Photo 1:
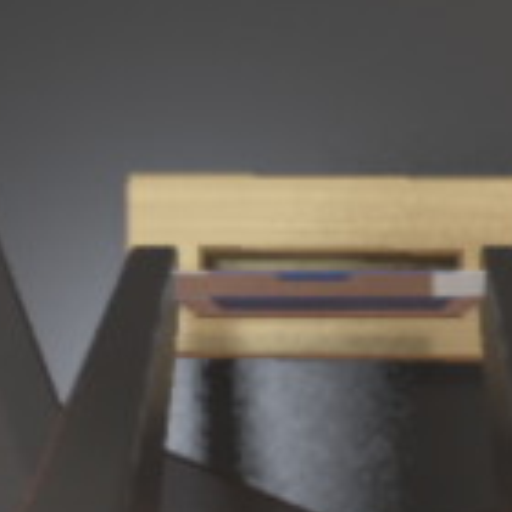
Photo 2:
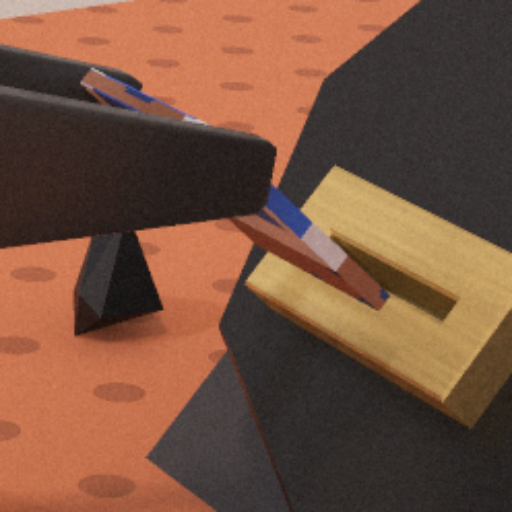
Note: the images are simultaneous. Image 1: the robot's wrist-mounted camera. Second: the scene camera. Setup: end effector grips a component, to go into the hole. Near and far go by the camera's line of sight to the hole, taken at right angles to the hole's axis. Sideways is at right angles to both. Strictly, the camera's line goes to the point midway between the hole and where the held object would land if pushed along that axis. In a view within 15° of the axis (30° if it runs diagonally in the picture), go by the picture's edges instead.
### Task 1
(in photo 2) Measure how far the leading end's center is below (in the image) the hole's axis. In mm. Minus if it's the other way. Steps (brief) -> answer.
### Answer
Leading end at (322,270), hole at (383,274)
Gap along the axis ≈ 7.1 mm
Pushed straight in, it lands at (359,305)
Its miss has a component of 38.6 px down in the image
Scale that way ≈ 9.11 px/mm
Offset = 38.6 / 9.11 = 4.2 mm
So: 4.2

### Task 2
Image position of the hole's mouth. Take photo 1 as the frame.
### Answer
(330,265)

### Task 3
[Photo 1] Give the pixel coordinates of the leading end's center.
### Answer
(329,306)

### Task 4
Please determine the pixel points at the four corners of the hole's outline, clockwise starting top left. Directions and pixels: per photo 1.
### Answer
(202,250), (459,253), (459,281), (201,278)

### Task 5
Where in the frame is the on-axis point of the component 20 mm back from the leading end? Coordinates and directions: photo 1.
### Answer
(329,293)

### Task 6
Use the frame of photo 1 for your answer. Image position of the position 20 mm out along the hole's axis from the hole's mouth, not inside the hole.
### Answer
(330,248)

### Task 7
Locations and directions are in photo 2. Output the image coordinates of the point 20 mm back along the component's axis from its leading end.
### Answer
(211,168)

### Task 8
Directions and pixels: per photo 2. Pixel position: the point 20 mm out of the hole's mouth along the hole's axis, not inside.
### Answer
(277,173)

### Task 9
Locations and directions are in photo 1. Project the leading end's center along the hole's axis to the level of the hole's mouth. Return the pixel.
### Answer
(329,310)

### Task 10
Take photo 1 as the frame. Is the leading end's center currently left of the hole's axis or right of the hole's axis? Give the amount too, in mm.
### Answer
Left, 0.1 mm
